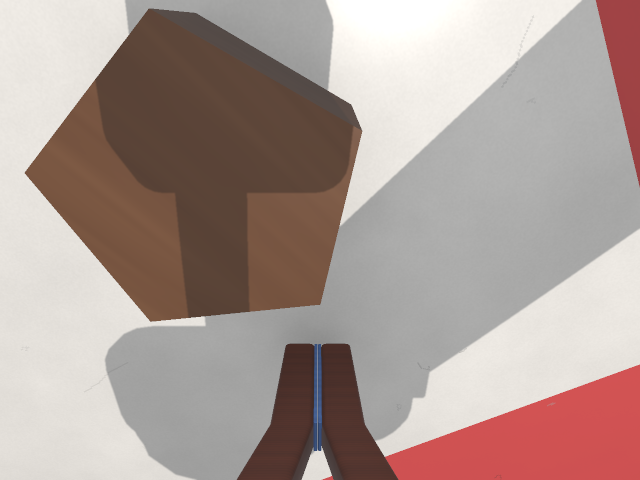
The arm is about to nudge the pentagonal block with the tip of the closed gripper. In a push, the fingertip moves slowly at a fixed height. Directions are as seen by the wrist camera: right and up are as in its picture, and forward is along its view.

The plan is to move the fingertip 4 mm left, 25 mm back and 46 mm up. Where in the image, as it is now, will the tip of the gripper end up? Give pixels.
(302, 219)

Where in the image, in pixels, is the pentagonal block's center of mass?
(219, 180)

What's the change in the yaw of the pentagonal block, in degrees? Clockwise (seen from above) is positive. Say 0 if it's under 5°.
-11
